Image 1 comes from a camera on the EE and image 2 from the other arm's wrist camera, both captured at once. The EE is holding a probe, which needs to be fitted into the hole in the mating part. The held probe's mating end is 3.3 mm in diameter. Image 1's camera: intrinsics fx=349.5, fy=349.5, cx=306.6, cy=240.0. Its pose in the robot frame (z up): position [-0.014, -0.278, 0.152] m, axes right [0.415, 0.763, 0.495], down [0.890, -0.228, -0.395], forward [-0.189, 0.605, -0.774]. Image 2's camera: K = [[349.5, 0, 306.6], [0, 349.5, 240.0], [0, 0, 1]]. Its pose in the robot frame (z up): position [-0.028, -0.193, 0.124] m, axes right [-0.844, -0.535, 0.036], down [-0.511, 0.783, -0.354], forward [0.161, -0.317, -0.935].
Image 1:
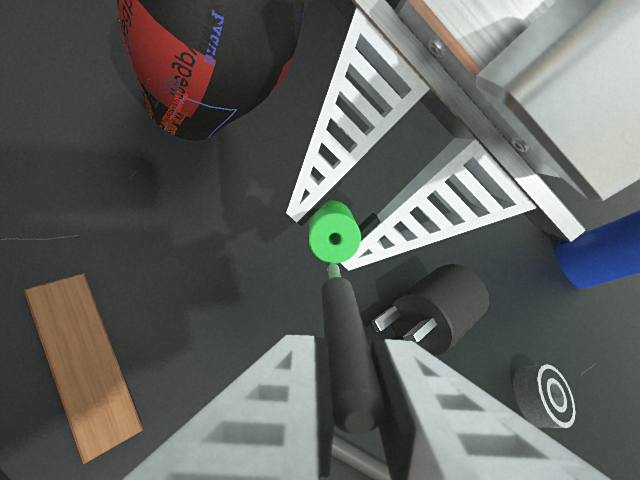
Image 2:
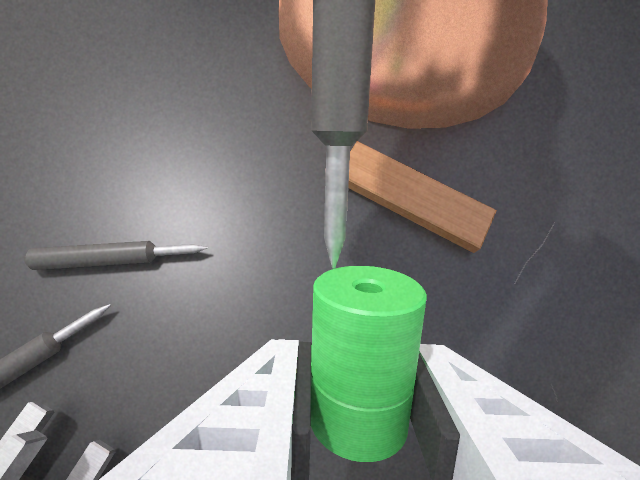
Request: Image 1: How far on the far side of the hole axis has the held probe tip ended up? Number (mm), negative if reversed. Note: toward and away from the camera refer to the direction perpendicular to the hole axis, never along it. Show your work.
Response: Image 1: tip at [332, 263], hole at [334, 239]
Image 2: tip at [333, 267], hole at [368, 285]
Let g be the gap along the axis, d the offset away from image 1's camera, and s the offset to the right in image 1
s ≈ -2.0 mm
In image 1 it looks 6.9 mm out along the axis: 0.28 g + 0.96 d + 0.03 s = 6.9
In image 2 it looks 2.2 mm out along the axis: 0.91 g + 0.18 d - 0.37 s = 2.2
Solving: g = 0.2 mm, d = 7.2 mm
=> +7.2
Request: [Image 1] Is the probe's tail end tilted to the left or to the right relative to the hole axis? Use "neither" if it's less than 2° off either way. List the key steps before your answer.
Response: Tip at [332, 263]
50 mm back along its center line: [349, 366]
If it were straight, that would be at [347, 366]
The difference has a component of 2.7 px to the right
At about 6.06 px/mm, that's 2.7 / 6.06 = 0.4 mm
Its tail end leans asin(0.4 / 50) = 0° that way
=> neither
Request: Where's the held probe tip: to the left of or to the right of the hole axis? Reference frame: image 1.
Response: left
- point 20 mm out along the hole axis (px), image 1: [339, 262]
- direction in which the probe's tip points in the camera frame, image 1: [0.01, -0.28, 0.96]
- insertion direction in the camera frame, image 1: [0.02, -0.28, 0.96]
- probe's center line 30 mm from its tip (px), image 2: [342, 52]
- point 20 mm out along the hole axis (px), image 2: [381, 136]
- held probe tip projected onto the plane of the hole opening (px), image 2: [333, 268]
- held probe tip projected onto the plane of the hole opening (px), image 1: [332, 263]
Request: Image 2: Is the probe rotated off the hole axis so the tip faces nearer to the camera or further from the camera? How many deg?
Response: 0°
